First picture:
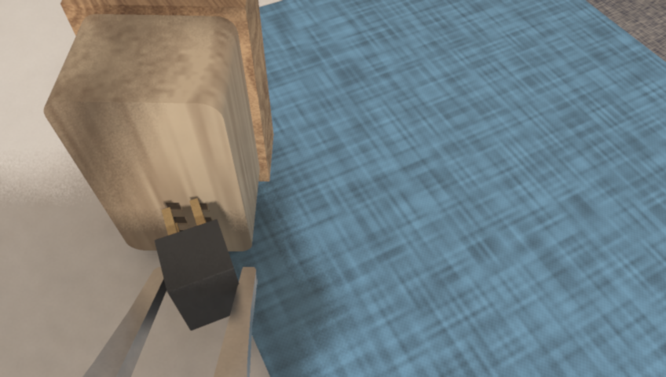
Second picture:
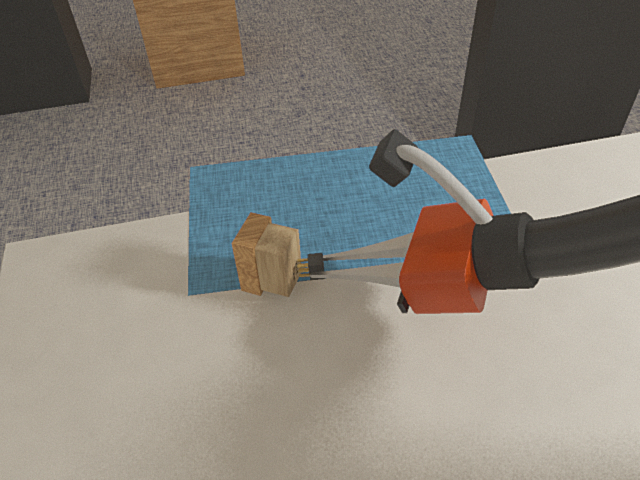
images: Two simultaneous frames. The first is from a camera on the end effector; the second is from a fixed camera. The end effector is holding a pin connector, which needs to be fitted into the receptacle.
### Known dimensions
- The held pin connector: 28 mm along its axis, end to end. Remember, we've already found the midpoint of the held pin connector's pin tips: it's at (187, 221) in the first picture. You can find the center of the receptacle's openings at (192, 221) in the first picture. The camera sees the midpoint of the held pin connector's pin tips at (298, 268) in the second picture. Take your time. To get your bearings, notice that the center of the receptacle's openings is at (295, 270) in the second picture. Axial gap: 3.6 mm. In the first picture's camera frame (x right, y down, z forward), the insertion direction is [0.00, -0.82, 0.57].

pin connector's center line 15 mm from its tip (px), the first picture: (199, 262)
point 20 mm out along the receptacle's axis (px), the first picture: (181, 280)
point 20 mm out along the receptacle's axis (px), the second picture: (312, 275)
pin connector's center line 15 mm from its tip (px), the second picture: (312, 266)
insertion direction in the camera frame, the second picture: [-0.94, -0.23, 0.25]
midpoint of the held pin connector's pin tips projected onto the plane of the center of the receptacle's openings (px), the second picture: (295, 267)
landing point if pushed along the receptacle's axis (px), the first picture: (189, 211)
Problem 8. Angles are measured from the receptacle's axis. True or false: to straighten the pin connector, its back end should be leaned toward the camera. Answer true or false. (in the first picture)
false
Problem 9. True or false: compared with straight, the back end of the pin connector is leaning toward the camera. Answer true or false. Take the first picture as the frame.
true
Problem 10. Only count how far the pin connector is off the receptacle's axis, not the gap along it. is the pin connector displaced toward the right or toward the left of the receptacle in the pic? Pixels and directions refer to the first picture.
toward the left
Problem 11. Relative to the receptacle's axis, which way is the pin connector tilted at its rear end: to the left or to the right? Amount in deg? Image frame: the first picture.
21 deg right
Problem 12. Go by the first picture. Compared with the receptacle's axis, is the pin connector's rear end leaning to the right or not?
yes
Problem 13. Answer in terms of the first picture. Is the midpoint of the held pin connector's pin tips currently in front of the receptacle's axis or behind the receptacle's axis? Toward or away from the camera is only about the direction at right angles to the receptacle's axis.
in front
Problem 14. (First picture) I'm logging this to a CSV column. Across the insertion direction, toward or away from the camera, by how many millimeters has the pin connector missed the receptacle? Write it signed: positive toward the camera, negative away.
5
